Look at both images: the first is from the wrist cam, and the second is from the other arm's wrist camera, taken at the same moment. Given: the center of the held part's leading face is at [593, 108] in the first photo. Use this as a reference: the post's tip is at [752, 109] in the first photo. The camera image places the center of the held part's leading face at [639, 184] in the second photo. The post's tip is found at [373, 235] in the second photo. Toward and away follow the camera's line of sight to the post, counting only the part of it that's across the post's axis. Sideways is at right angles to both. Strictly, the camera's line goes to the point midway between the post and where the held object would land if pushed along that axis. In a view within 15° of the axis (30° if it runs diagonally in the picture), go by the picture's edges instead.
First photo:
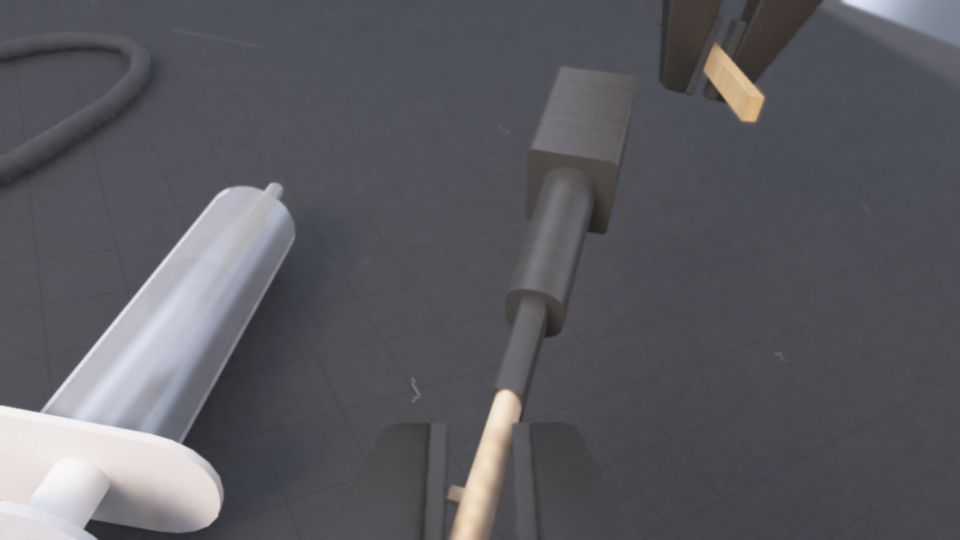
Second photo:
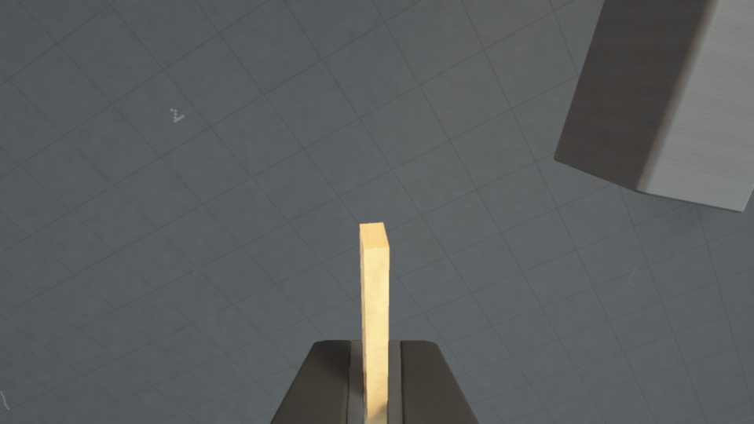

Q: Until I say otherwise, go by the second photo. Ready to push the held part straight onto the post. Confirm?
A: No. Swing the held part's back end 8 degrees left and 20 degrees toward the camera, pivoting on its leading end. Roll it 5 degrees clockwise, as seen from its back end. Shift the held part 29.6 mm left and 14.3 mm toward the camera. Then push it straight on.
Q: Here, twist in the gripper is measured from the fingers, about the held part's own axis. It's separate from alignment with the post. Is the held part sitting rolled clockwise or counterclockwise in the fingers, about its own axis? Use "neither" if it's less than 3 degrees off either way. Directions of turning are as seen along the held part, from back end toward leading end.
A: neither
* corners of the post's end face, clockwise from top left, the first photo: [750, 96], [764, 97], [755, 121], [741, 120]
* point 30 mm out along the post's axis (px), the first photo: [814, 184]
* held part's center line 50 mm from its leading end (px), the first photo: [535, 311]
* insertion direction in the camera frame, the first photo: [0.00, -0.61, 0.79]
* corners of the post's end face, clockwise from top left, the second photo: [359, 224], [383, 222], [389, 247], [363, 249]
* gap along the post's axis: 3.9 mm
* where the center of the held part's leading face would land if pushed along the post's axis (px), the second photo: [630, 211]
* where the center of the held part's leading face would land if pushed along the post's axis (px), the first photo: [590, 100]
